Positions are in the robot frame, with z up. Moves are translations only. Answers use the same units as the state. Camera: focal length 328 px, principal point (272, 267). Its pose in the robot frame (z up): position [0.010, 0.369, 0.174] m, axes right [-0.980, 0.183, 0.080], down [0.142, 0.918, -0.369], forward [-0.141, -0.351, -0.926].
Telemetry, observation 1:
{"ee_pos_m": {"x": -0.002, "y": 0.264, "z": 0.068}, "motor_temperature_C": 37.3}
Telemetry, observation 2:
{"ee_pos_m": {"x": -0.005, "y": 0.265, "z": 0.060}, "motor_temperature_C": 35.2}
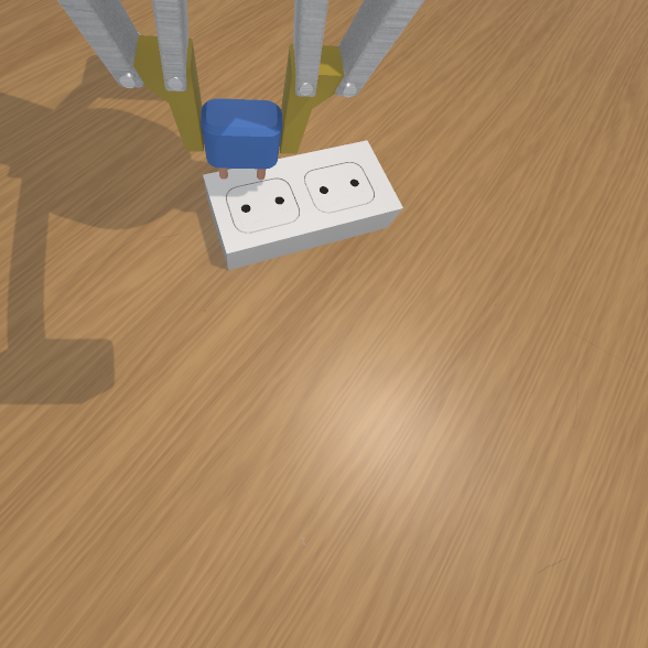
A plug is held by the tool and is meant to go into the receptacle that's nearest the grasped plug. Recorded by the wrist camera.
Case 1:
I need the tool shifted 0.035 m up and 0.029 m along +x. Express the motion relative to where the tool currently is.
{"x": 0.029, "y": 0.000, "z": 0.035}
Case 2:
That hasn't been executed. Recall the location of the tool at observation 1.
{"x": -0.002, "y": 0.264, "z": 0.068}
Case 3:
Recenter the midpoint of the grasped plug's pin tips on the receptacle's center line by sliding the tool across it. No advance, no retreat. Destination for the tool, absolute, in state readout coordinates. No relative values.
{"x": -0.014, "y": 0.276, "z": 0.060}
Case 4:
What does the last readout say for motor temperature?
35.2 C
